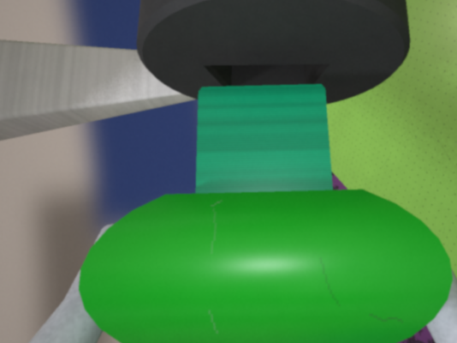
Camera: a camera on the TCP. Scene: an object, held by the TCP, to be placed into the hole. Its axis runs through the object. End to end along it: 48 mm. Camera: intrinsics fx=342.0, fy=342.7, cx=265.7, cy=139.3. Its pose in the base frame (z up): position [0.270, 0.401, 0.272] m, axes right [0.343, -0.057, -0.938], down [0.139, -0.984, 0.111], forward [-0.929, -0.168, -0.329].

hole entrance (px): (267,79)
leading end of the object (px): (262,98)
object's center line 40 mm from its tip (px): (266,285)
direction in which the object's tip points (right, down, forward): [-0.03, -0.97, 0.26]
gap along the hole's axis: 8.9 mm
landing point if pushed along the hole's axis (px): (262,62)
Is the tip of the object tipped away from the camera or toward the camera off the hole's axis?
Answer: away
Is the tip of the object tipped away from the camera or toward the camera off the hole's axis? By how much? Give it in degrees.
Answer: away, 2°
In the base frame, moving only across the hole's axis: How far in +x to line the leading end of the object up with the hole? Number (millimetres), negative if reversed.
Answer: -8.6
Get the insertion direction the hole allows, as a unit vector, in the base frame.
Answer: [-0.35, 0.92, -0.18]
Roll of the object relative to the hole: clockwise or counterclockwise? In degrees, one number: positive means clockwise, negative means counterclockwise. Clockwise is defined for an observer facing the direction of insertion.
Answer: +1
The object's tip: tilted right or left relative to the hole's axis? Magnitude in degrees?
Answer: left, 1°
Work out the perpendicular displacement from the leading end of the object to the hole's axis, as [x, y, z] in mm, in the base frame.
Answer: [-8.6, -4.1, -4.1]
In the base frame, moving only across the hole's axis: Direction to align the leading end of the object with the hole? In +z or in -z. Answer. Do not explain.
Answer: -z
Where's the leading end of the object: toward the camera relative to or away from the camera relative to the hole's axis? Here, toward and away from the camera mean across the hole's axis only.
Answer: toward
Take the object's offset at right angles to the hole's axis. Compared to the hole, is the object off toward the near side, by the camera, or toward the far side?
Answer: Toward the near side, 10.3 mm.
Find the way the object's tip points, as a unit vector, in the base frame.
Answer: [-0.38, 0.91, -0.17]
